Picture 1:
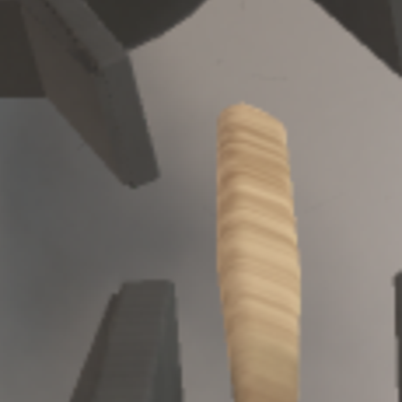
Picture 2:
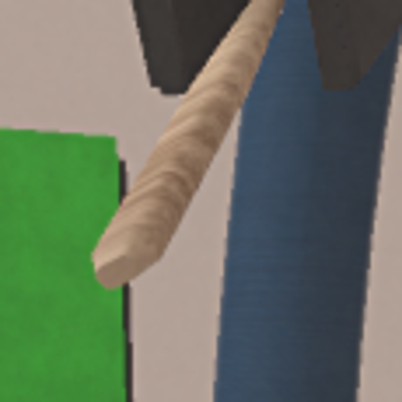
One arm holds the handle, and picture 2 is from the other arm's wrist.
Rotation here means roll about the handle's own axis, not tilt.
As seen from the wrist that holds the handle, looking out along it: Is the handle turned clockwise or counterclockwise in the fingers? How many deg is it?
27° clockwise
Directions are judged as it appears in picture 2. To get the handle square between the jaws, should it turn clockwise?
yes
